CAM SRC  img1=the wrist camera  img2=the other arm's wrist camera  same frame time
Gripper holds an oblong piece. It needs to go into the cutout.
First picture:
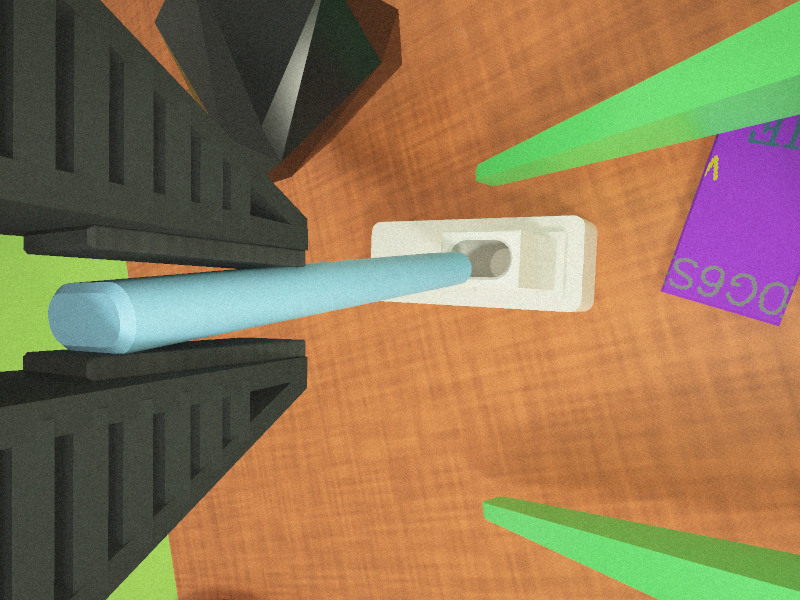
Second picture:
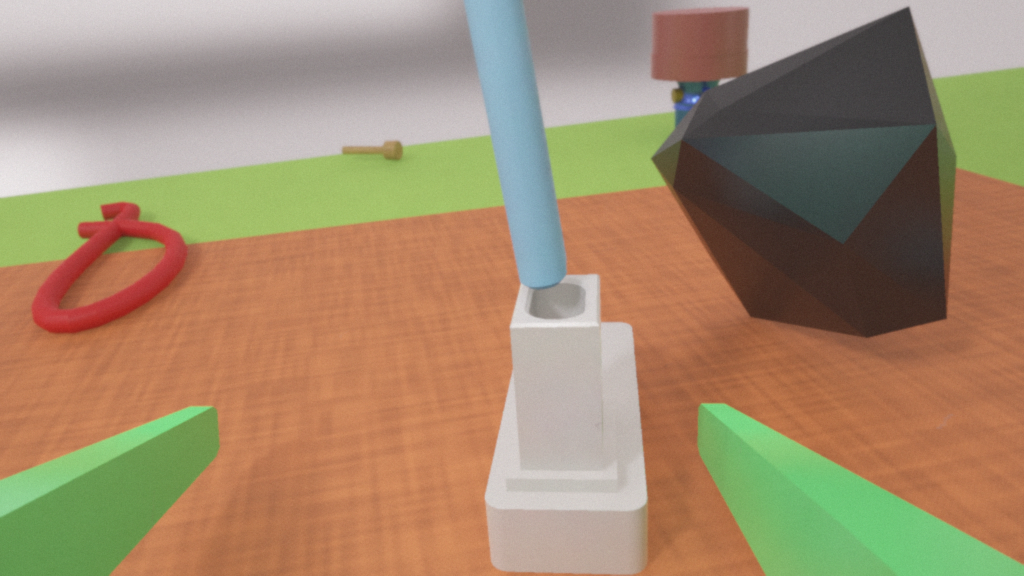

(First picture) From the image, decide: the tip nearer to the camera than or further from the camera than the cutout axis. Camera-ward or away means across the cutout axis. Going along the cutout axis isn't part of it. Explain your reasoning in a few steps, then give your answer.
The first picture: tip at (444, 268), cutout at (477, 258)
The second picture: tip at (544, 273), cutout at (557, 297)
Let g be the gap along the axis, d the offset away from the first picture's camera, and s the offset downward in the first picture
s ≈ 3.2 mm
In the first picture it looks 6.8 mm out along the axis: 0.44 g + 0.9 d - 0.03 s = 6.8
In the second picture it looks 3.8 mm out along the axis: 0.92 g + 0.38 d + 0.07 s = 3.8
Solving: g = 0.9 mm, d = 7.2 mm
Final answer: further
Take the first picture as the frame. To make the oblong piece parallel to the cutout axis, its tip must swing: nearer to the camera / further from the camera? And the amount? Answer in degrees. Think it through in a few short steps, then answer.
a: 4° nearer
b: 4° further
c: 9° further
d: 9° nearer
If it were straight, the oblong piece would be seen about 29° from end-on
It's seen about 25° from end-on
Its tail end leans 29 - 25 = 4° nearer to the camera, so its tip points further from the camera
Final answer: a
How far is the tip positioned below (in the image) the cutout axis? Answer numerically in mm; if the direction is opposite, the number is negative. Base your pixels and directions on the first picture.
+3.2
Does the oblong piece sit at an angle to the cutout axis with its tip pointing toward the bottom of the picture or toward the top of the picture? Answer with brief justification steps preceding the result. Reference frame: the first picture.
Tip at (444, 268)
50 mm back along its center line: (297, 289)
If it were straight, that would be at (281, 250)
The difference has a component of 35.9 px toward the bottom of the picture
At about 6.82 px/mm, that's 35.9 / 6.82 = 5.3 mm
Its tail end leans asin(5.3 / 50) = 6° that way, so its tip points toward the top of the picture
Final answer: up
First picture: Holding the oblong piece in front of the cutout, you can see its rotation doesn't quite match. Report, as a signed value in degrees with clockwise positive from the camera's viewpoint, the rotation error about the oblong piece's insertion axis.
-3 degrees
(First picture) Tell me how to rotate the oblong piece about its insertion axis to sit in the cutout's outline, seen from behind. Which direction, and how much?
Clockwise, 3 degrees
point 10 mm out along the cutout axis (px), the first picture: (456, 254)
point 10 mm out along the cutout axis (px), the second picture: (554, 231)
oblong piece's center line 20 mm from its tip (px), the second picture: (521, 147)
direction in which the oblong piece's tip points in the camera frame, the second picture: [0.19, 0.89, 0.42]
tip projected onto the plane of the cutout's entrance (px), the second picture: (544, 279)
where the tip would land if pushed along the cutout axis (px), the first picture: (446, 268)
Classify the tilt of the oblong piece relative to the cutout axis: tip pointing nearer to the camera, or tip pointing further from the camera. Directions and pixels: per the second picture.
further
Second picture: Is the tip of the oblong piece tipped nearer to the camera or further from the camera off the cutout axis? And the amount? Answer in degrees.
3° further
